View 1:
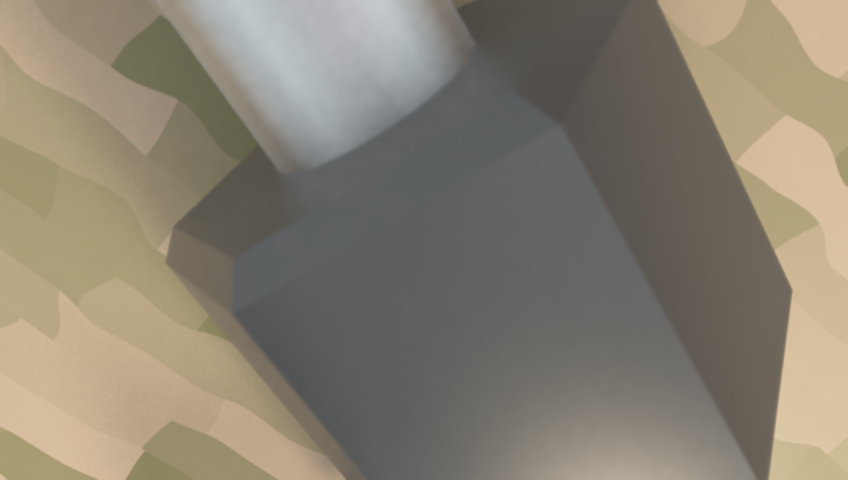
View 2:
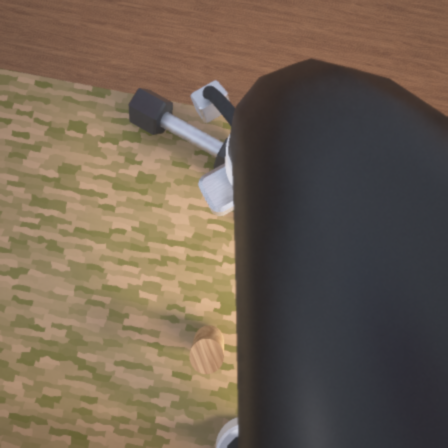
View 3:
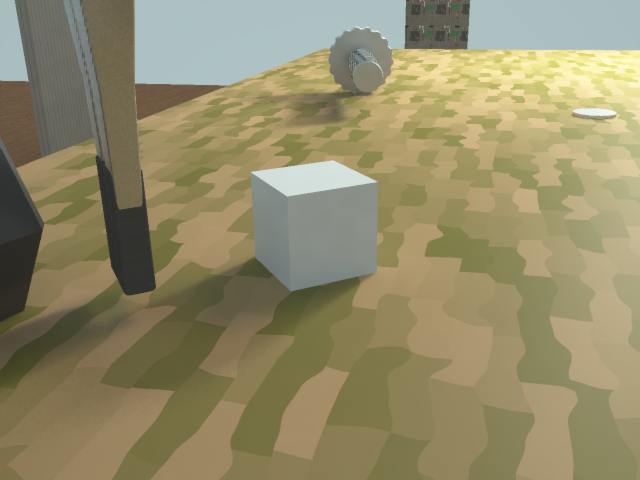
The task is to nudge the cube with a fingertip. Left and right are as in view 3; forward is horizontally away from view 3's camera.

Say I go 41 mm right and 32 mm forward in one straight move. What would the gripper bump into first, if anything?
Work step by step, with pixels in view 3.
Path of the gripper's tip: (133, 278) to (289, 234)
Height above the table: 7 mm to 7 mm
After 37 mm, a finger hits the cube at (254, 235).
Answer: The cube
